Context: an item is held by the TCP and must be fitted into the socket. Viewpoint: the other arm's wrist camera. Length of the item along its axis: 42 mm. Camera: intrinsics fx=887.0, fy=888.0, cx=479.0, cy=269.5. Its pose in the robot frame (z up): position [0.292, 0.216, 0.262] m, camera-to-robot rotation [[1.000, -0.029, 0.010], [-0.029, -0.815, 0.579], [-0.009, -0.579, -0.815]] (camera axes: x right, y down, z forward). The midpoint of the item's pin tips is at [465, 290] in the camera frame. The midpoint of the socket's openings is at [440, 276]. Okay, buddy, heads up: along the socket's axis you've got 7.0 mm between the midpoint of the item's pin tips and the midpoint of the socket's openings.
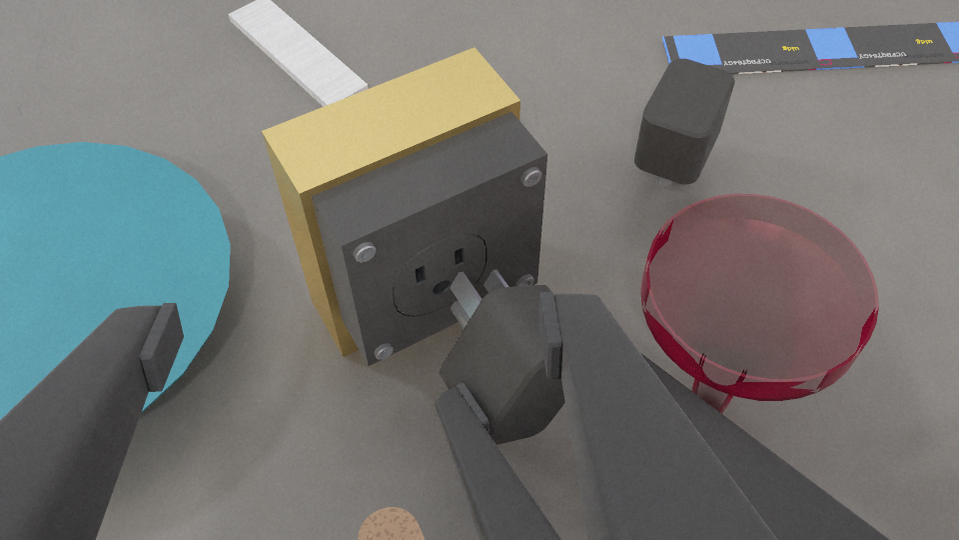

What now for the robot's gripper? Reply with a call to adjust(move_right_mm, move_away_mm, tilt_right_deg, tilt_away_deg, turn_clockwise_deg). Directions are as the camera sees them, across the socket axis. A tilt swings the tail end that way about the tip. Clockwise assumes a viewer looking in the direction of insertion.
adjust(-3.6, -2.5, 0, 1, -31)
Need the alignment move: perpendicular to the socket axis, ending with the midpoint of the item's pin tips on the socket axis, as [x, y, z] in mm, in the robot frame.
[-3.7, -2.0, 1.4]
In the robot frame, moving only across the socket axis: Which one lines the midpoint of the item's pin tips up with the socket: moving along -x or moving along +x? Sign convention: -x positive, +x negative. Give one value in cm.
+0.4
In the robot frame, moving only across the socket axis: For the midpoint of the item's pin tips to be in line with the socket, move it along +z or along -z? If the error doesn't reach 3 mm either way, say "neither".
neither
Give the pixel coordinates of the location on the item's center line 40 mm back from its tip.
[537, 396]
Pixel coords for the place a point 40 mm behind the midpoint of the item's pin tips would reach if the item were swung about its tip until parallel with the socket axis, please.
[538, 397]
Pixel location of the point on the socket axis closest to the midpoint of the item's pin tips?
[452, 293]
